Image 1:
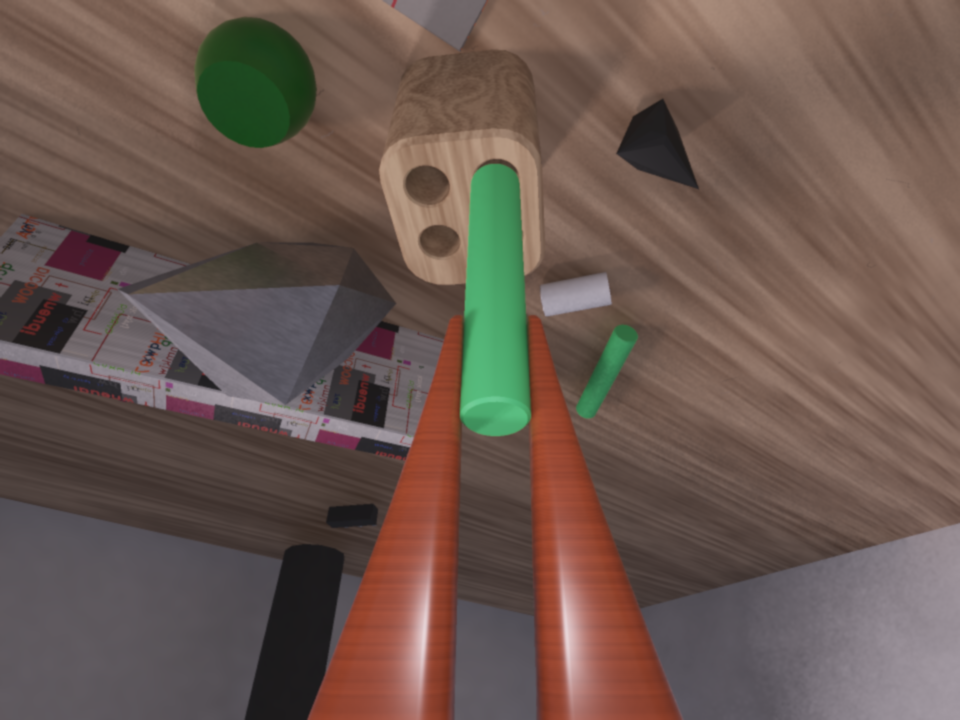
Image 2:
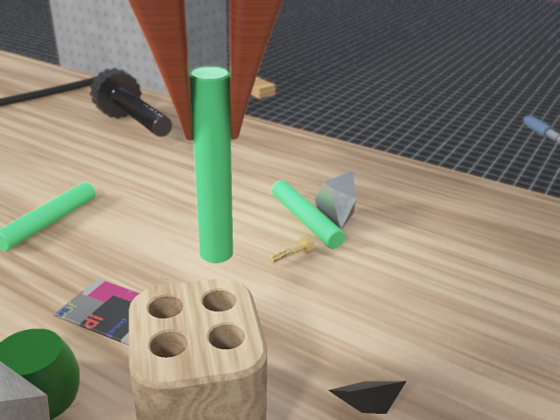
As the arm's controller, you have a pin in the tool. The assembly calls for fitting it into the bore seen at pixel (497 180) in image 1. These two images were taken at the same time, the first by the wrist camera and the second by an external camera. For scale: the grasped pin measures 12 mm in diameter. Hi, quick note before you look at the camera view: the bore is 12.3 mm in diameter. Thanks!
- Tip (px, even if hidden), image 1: (495, 184)
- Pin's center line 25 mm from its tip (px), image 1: (495, 252)
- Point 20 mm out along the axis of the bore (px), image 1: (497, 226)
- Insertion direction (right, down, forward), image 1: [0.00, -0.78, 0.62]
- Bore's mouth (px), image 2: (219, 299)
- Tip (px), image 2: (216, 254)
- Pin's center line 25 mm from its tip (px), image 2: (214, 194)
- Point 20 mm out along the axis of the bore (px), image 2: (217, 253)
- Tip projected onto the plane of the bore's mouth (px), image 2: (217, 285)
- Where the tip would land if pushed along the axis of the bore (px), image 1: (495, 153)
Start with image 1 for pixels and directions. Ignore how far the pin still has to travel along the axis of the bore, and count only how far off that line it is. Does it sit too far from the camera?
No.
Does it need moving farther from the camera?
Yes.
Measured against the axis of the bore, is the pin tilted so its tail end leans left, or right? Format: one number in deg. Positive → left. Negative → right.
0
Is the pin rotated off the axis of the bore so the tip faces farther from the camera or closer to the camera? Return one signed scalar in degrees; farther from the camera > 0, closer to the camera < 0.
-1
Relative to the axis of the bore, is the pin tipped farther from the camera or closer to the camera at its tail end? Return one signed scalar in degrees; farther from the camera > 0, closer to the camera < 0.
1
